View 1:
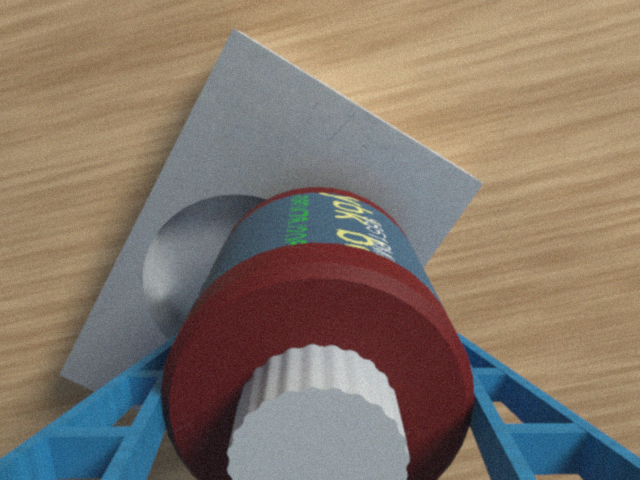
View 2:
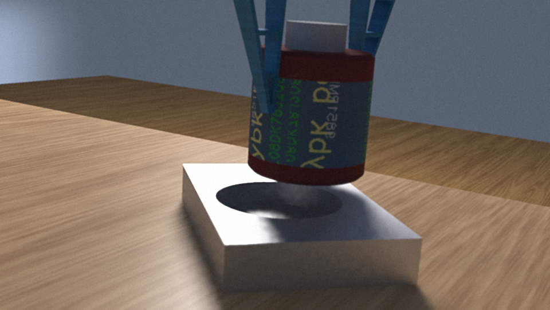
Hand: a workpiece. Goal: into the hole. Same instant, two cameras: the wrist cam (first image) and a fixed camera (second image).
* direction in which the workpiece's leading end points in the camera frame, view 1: [-0.01, -0.32, 0.95]
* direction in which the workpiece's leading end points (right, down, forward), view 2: [-0.07, 0.97, 0.22]
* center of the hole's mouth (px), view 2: [278, 198]
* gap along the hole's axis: 8.3 mm
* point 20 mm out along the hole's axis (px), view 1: [229, 319]

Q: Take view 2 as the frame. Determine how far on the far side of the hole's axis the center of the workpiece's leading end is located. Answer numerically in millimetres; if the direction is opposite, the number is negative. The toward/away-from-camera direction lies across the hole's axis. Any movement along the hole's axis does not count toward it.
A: 20.8

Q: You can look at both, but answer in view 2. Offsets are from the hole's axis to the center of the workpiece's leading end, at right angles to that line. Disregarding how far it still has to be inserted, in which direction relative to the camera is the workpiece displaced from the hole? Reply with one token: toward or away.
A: away
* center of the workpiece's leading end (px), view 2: [305, 171]

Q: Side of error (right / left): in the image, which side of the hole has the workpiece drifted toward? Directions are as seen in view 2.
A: Right

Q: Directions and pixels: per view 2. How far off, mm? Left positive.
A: -11.3 mm
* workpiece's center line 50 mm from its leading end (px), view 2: [313, 66]
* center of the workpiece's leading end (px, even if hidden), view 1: [317, 282]
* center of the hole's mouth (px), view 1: [240, 288]
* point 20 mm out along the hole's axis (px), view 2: [281, 155]
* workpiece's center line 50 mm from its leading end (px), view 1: [317, 387]
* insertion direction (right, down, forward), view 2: [-0.07, 0.97, 0.22]
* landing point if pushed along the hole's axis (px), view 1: [317, 271]
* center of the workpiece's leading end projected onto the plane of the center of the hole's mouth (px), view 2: [304, 187]

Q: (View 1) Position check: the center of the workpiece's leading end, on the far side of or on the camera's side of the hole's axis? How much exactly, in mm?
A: camera's side, 9.6 mm

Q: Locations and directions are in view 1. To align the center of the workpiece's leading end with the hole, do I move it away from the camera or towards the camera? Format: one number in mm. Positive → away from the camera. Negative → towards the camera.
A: 9.6
